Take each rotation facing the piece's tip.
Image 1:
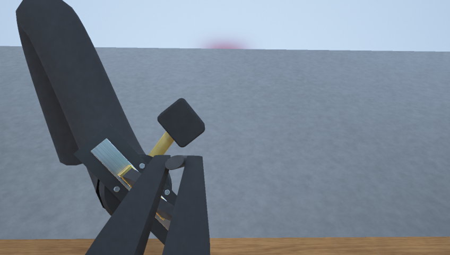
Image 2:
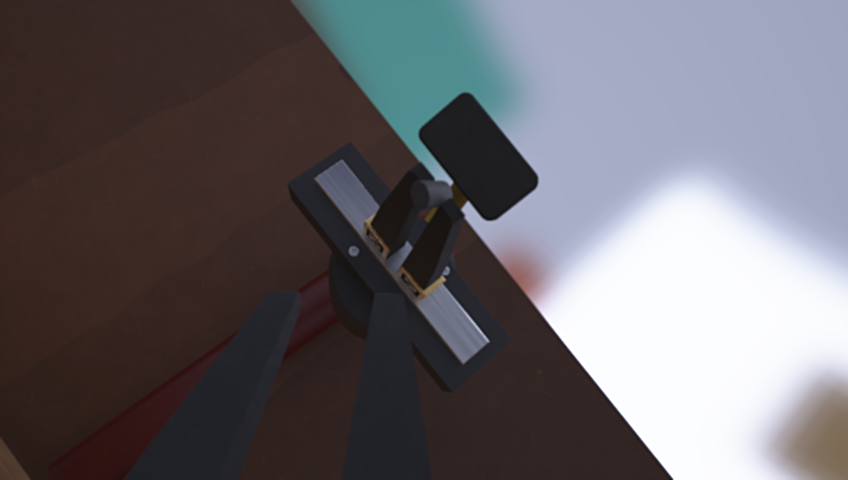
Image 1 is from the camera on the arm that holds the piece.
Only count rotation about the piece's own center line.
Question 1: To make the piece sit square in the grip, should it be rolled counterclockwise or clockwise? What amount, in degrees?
Counterclockwise, 28°
